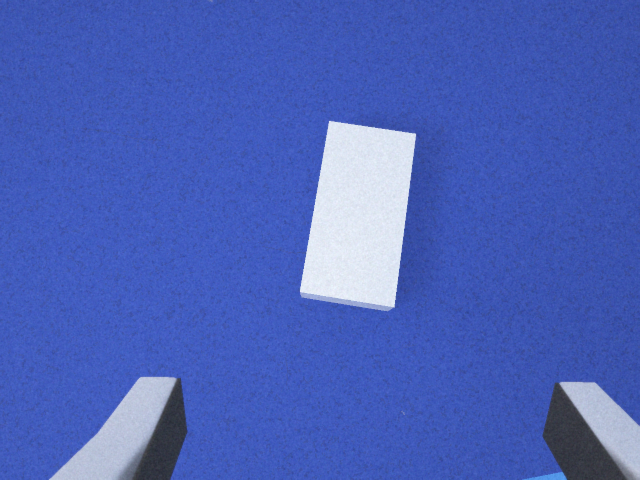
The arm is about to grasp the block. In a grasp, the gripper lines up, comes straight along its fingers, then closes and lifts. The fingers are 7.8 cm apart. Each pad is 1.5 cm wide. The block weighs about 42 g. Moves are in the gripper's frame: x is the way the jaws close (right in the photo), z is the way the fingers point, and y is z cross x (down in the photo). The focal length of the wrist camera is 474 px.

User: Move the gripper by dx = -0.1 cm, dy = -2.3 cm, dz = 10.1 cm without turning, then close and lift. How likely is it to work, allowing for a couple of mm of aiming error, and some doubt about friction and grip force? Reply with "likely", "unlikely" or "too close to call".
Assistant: too close to call

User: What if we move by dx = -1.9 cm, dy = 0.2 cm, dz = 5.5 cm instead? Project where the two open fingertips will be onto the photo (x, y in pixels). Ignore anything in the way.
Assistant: (171, 291) and (412, 293)

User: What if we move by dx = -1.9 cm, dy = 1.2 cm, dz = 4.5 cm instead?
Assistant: (166, 334) and (417, 337)

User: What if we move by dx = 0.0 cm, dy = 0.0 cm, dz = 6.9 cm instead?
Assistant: (238, 268) and (461, 271)

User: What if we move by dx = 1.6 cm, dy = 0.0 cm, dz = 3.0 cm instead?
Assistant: (271, 330) and (557, 333)

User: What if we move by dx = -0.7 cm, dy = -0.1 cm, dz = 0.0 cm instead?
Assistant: (149, 402) and (513, 406)

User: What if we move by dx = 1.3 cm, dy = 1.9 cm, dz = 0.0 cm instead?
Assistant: (250, 472) and (590, 477)

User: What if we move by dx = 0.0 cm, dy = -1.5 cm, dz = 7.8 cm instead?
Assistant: (239, 219) and (459, 221)

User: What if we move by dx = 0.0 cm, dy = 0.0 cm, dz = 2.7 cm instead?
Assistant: (211, 335) and (503, 338)
